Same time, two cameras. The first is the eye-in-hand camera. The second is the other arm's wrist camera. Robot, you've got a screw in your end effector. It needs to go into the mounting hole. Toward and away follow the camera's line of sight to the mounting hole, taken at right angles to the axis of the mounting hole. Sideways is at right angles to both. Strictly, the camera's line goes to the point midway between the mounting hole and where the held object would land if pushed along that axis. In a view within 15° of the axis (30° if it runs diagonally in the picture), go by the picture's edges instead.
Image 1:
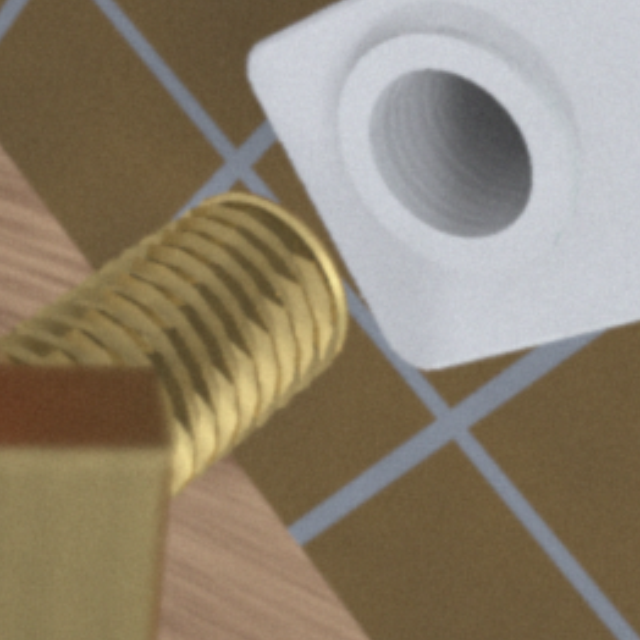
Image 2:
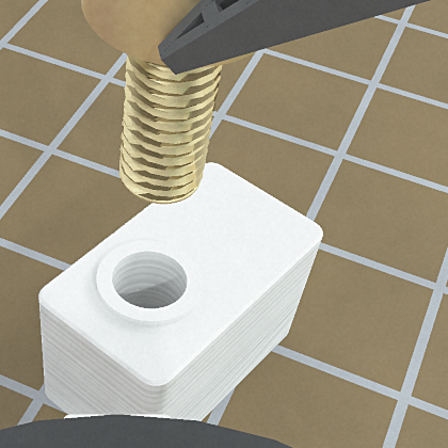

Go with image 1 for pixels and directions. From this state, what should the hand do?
It's lined up and straight, so push it straight in.
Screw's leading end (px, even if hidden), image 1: (268, 278)
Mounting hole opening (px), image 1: (447, 153)
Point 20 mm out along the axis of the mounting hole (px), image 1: (357, 217)
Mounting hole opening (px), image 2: (149, 279)
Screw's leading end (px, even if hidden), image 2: (160, 175)
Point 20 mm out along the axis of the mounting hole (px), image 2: (155, 226)
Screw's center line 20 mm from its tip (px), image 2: (168, 106)
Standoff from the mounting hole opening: 37 mm
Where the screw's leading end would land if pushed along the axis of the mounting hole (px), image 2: (149, 279)
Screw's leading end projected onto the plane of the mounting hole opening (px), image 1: (446, 153)
